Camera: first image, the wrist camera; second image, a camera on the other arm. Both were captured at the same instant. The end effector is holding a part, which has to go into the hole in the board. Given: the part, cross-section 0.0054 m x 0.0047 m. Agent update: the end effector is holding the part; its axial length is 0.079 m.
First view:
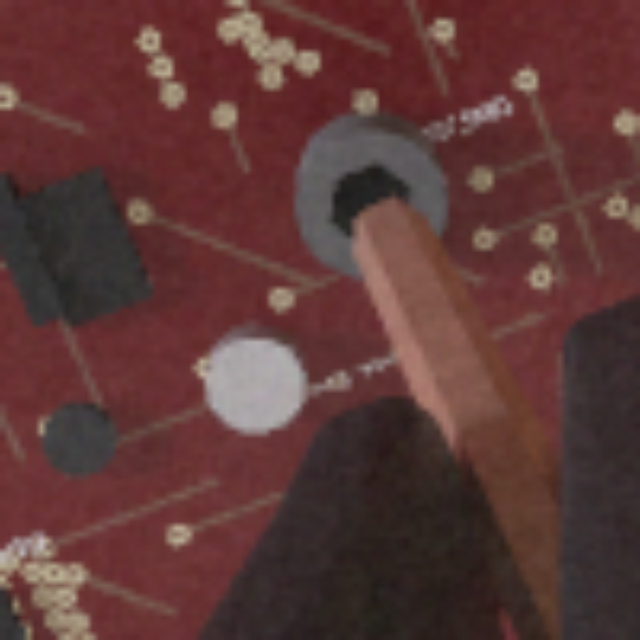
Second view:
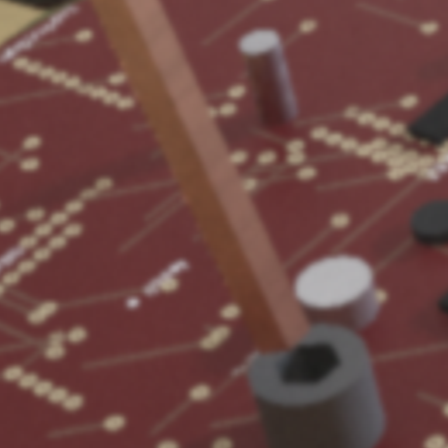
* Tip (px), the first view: x=389, y=233
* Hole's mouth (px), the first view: x=371, y=205
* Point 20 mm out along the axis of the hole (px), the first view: x=375, y=280
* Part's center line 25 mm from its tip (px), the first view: x=453, y=364
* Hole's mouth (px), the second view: x=307, y=364
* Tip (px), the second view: x=282, y=336
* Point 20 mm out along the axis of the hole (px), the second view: x=256, y=174
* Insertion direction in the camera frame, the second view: [0.19, 0.84, 0.51]
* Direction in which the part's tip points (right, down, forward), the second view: [0.33, 0.81, 0.49]
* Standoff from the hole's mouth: 2.8 mm
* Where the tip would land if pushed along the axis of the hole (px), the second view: x=289, y=362
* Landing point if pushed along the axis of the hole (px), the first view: x=388, y=223

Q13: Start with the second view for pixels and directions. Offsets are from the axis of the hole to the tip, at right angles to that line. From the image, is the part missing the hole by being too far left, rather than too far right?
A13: Yes

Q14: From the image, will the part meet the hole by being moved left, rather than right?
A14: No

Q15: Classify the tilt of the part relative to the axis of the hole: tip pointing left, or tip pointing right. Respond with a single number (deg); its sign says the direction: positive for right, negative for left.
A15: +8

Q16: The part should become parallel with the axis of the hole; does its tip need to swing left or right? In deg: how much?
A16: 8° left

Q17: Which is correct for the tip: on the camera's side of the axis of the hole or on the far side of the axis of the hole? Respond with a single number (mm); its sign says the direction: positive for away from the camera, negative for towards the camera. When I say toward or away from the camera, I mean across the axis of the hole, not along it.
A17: +0.9

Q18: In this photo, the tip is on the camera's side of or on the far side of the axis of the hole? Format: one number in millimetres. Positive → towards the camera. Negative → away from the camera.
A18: -0.9

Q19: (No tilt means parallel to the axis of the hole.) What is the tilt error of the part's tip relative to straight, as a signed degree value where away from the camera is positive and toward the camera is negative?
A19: -2°
